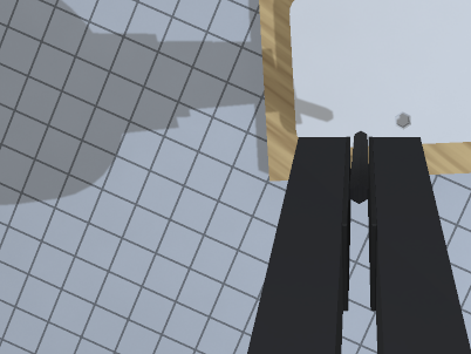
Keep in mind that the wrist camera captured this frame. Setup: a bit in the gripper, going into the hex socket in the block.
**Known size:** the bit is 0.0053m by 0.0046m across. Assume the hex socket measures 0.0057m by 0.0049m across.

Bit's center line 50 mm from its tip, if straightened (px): (352, 160)
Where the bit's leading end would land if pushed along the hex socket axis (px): (363, 131)
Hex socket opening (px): (402, 120)
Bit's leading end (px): (360, 137)

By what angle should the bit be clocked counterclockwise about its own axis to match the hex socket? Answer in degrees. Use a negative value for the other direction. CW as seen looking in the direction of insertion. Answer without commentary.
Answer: 3
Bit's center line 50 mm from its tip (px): (359, 181)

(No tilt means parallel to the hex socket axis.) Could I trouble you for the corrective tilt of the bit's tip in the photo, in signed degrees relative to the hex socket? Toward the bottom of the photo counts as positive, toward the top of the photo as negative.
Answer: +6°

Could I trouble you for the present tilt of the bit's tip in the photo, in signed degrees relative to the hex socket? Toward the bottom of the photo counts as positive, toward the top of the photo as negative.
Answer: -6°

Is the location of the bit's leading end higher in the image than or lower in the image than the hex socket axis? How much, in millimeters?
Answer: Lower, 4.4 mm

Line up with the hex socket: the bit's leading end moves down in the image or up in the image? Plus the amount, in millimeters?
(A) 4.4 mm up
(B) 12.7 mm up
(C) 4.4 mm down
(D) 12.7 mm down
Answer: A

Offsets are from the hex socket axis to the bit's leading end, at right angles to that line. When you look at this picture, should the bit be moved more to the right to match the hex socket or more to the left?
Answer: right

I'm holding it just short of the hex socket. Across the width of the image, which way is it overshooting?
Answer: To the left.

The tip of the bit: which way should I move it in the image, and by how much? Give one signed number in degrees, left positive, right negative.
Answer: -2°

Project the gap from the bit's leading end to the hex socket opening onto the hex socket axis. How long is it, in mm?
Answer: Hard to tell when looking along the axis: roughly 16 to 37 mm. A look from the side would help.
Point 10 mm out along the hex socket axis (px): (403, 122)
